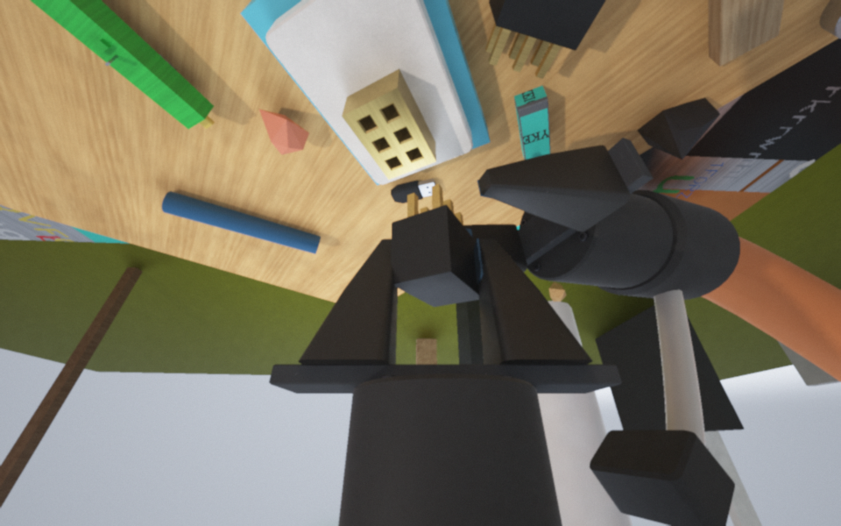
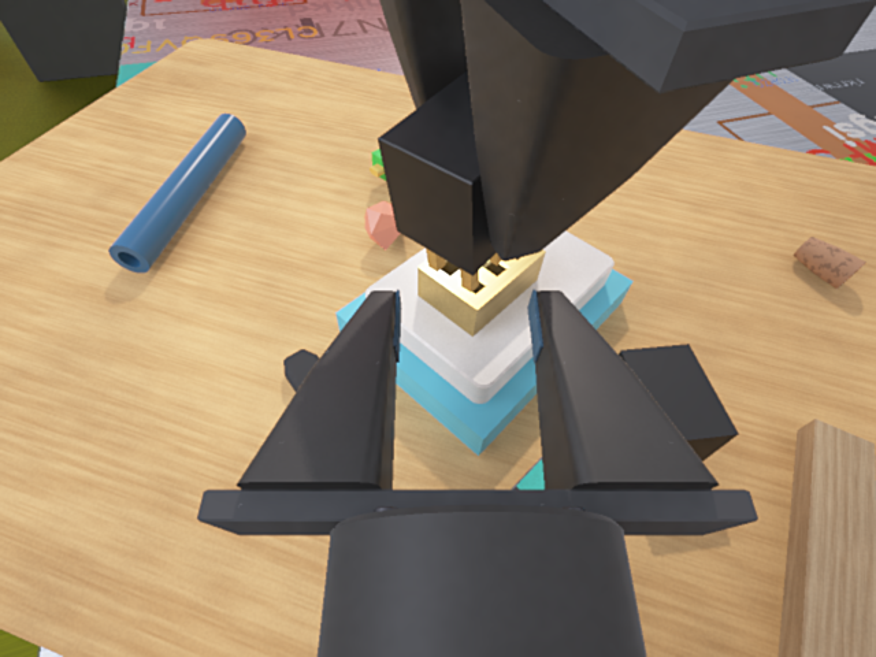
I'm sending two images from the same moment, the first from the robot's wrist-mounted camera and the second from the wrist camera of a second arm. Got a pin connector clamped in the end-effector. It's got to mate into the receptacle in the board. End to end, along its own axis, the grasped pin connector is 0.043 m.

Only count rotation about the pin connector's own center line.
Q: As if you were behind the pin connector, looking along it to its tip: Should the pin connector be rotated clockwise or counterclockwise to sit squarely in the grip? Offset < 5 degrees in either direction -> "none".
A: clockwise
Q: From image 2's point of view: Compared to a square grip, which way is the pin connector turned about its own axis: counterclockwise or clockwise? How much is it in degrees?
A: counterclockwise, 29 degrees
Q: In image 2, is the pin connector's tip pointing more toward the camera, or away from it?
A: away
